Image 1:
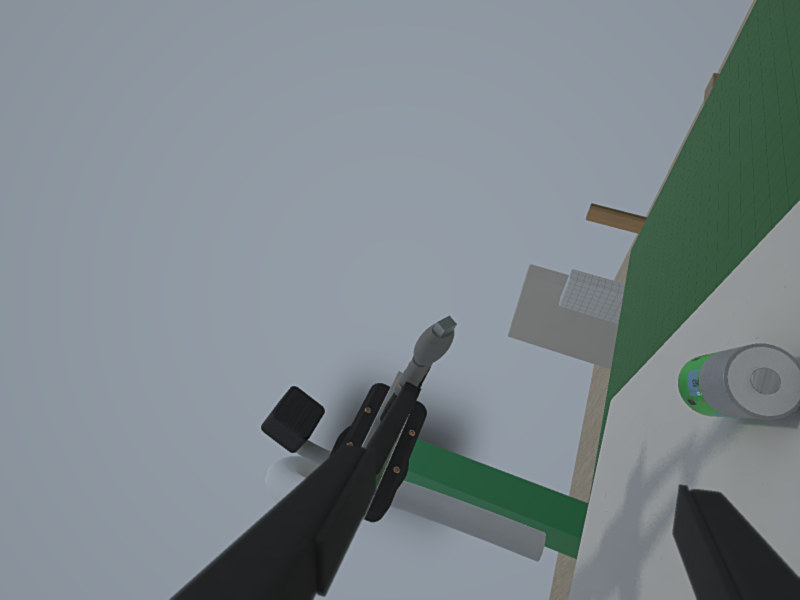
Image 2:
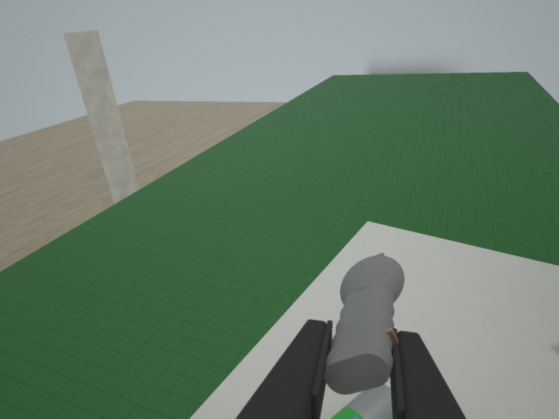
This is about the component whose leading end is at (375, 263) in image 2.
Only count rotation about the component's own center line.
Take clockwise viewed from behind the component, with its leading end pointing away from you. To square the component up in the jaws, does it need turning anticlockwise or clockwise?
Clockwise
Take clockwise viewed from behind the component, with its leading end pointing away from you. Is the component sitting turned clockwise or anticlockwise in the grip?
Anticlockwise
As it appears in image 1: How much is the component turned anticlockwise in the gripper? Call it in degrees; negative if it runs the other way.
-29
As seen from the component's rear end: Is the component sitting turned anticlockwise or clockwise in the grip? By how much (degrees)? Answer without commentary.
Anticlockwise, 29°
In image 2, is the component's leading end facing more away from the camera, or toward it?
Away
